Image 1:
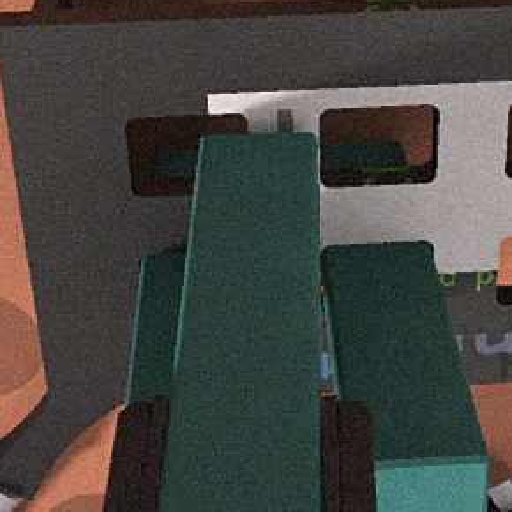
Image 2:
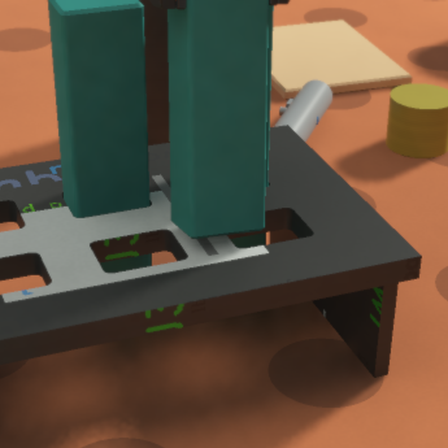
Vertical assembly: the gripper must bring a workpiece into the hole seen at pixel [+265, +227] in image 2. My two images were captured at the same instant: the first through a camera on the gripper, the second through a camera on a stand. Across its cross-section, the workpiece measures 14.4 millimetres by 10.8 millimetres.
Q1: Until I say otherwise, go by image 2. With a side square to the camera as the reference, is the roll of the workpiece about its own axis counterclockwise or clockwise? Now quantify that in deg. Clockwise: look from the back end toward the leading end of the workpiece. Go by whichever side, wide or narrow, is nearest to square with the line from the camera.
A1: counterclockwise, 22°
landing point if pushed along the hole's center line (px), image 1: (260, 157)

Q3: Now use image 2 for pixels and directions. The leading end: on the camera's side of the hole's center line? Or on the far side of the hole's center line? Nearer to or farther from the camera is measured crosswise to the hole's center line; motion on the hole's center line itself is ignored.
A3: camera's side

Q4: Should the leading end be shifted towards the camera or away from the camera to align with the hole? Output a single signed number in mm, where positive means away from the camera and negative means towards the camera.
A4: 2.7

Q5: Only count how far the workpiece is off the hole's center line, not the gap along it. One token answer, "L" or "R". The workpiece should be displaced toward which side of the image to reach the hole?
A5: R

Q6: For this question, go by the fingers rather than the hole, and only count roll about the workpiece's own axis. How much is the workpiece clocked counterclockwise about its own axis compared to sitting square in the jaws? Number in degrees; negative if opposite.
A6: 1
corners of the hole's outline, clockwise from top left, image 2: (214, 219), (290, 206), (316, 235), (238, 250)
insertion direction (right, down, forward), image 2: [-0.02, 0.83, 0.55]
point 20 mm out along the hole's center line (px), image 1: (183, 247)

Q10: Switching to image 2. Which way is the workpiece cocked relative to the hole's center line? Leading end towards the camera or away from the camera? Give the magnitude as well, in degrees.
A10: towards, 11°

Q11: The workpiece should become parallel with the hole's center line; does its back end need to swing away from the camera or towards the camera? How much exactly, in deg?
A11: towards, 11°

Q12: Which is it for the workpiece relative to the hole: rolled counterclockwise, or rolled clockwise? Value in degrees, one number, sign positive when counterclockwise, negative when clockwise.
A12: 1

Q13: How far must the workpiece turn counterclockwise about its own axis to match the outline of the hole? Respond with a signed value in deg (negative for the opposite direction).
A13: -1
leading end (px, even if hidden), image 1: (260, 163)
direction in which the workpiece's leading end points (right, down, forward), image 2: [-0.01, 0.92, 0.38]
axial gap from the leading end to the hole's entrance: 1.5 mm
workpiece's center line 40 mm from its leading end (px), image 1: (247, 437)
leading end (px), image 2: (217, 226)
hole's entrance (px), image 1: (189, 155)
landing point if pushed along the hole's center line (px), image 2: (217, 234)

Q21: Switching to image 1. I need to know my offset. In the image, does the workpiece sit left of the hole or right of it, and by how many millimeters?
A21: Right of it, 9.0 mm

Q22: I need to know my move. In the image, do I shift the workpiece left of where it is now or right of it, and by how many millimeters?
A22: Left of it, 9.0 mm
